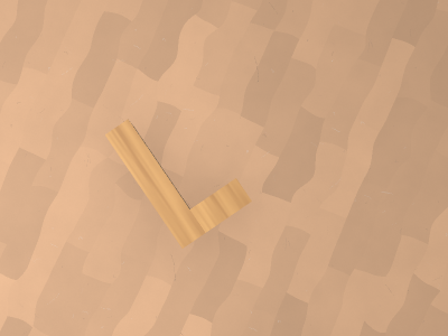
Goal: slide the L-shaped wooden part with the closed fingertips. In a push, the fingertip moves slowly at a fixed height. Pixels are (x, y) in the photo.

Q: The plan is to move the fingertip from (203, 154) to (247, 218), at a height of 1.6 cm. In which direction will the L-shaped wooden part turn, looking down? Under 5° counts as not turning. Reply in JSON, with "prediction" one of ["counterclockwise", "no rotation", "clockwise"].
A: {"prediction": "clockwise"}
